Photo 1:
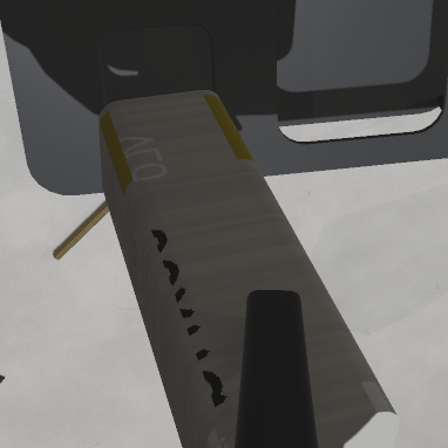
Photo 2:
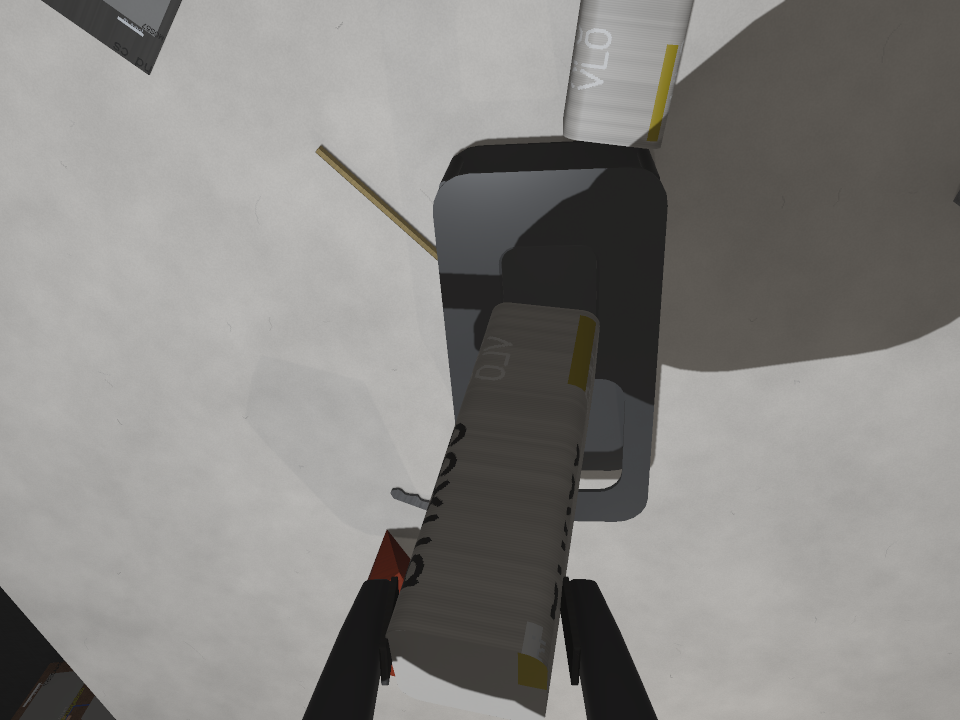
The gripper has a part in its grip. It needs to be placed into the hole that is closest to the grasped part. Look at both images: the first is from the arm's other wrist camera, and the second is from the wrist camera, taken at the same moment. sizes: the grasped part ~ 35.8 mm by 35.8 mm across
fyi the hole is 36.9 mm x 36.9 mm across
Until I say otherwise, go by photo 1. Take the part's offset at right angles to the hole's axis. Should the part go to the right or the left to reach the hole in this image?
The right
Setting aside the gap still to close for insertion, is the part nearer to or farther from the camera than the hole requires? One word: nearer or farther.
farther
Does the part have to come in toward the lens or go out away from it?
in
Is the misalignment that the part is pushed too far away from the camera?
Yes
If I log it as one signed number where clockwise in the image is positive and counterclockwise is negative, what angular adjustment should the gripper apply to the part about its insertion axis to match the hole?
-4°
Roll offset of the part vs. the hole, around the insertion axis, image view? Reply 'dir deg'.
cw 4
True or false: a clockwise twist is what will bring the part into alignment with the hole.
False
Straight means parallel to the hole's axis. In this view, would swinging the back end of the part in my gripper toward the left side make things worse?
No
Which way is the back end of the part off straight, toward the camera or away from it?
Away from the camera, by 8°.
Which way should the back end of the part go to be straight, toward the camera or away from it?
Toward the camera, by 8°.
